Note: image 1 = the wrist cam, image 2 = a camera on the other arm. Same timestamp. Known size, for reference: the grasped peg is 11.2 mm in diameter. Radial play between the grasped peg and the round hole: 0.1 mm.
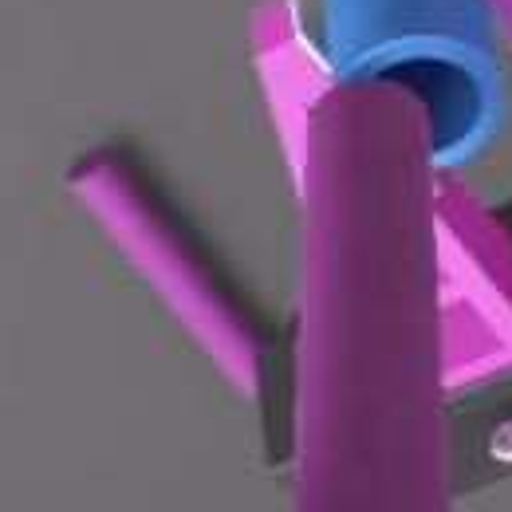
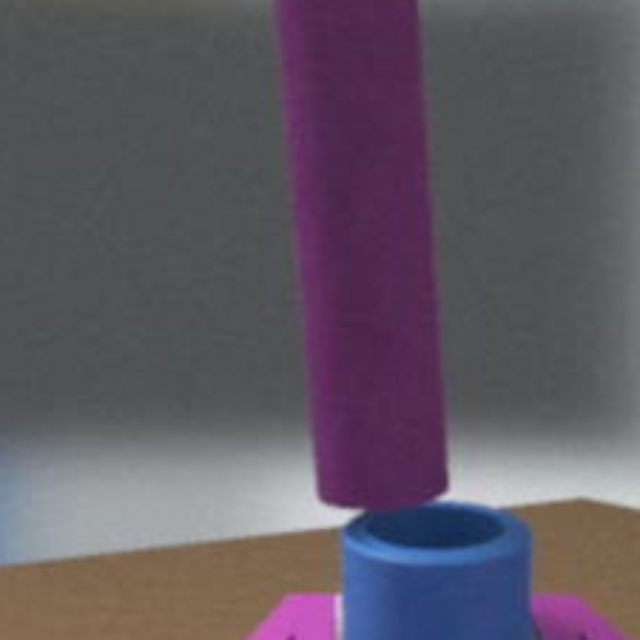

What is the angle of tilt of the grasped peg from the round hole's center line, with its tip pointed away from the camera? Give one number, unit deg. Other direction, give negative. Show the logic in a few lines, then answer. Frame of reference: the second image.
If it were straight, the grasped peg would be seen about 74° from end-on
It's seen about 74° from end-on
Its back end leans 74 - 74 = 0°
Final answer: 0
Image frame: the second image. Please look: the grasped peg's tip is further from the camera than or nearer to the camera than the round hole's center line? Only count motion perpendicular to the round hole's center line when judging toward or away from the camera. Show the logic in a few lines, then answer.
The second image: tip at (383, 490), round hole at (435, 527)
The first image: tip at (367, 127), round hole at (419, 108)
Let g be the gap along the axis, d the offset away from the second image's camera, and s the offset to the right in the second image
s ≈ -4.3 mm
In the second image it looks 3.0 mm out along the axis: 0.95 g + 0.31 d + 0.01 s = 3.0
In the first image it looks 1.0 mm out along the axis: 0.63 g - 0.73 d - 0.26 s = 1.0
Solving: g = 2.5 mm, d = 2.3 mm
Final answer: Further
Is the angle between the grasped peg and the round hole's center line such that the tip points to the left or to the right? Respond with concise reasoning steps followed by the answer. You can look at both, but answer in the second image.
Tip at (383, 490)
30 mm back along its center line: (355, 127)
If it were straight, that would be at (377, 126)
The difference has a component of 22.1 px to the left
At about 12.56 px/mm, that's 22.1 / 12.56 = 1.8 mm
Its back end leans asin(1.8 / 30) = 3° that way, so its tip points to the right
Final answer: Right
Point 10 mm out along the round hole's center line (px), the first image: (429, 180)
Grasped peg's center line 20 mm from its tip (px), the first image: (369, 288)
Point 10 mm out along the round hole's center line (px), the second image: (434, 408)
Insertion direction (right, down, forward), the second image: [0.02, 0.98, 0.18]
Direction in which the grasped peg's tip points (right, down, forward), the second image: [0.08, 0.98, 0.17]
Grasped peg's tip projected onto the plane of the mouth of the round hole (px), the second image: (383, 518)
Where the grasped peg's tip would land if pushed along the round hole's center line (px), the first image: (366, 109)
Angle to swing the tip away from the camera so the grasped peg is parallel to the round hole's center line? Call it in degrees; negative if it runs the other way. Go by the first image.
1
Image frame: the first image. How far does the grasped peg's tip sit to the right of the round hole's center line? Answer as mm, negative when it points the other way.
-4.8
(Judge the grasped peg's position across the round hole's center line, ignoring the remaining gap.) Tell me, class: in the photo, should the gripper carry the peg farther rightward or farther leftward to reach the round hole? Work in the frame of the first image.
It should carry it farther rightward.
